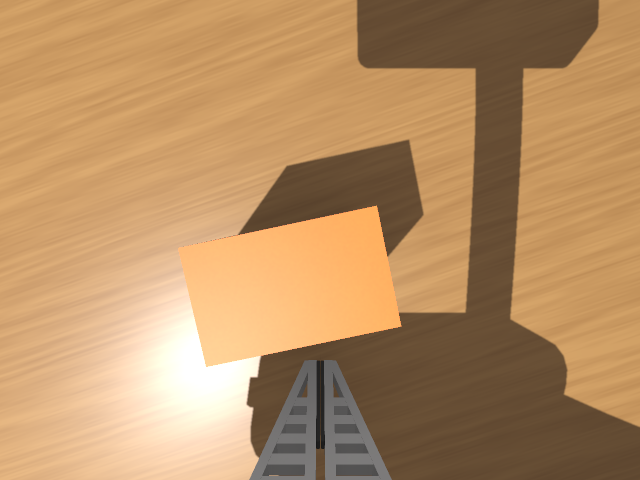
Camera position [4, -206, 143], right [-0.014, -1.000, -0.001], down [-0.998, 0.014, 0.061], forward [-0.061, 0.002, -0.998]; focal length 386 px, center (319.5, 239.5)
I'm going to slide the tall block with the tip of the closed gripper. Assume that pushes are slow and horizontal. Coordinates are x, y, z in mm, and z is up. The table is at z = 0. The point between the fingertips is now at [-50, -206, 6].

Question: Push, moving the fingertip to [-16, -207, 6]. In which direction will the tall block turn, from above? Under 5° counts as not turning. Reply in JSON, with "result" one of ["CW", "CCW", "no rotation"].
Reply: {"result": "CCW"}
